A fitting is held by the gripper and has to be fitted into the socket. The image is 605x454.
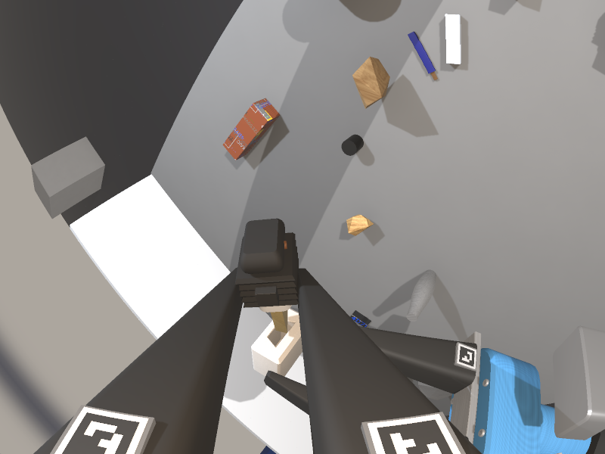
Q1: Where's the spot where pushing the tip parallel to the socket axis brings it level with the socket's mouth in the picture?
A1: (281, 325)

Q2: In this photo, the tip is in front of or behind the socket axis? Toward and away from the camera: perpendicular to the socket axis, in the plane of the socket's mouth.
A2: Behind

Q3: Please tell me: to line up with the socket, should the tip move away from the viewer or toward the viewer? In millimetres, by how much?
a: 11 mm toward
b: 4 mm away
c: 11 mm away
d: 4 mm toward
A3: d

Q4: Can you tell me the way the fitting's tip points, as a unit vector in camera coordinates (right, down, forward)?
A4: [0.10, 0.76, 0.64]

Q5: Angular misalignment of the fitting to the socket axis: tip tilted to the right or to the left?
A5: Right

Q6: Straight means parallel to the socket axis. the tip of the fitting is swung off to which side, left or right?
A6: right

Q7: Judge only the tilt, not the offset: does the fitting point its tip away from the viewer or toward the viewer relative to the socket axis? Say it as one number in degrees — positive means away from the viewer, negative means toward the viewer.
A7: -1

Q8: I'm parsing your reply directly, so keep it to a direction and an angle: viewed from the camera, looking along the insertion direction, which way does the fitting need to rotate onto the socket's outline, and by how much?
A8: clockwise 32°

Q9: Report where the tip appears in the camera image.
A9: (281, 320)

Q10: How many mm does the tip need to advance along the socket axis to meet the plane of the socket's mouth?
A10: 5 mm

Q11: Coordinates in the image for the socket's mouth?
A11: (280, 331)

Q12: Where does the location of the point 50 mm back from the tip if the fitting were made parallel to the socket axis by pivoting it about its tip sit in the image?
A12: (284, 254)
